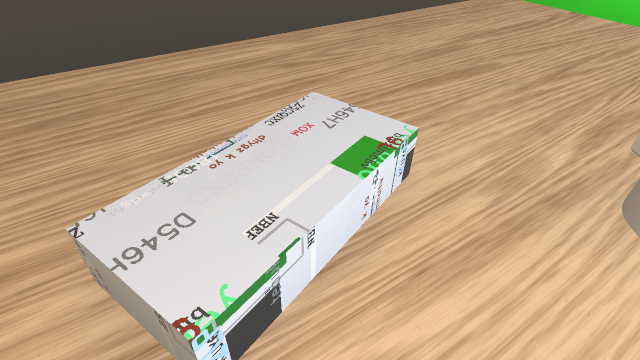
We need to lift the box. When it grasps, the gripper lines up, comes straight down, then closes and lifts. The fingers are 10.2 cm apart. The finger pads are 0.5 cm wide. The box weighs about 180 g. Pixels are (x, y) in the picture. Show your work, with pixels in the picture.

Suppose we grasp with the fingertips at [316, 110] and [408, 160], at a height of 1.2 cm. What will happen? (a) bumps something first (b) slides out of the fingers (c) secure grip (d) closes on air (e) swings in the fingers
Way in: a finger hits the box at [418, 128].
Answer: a
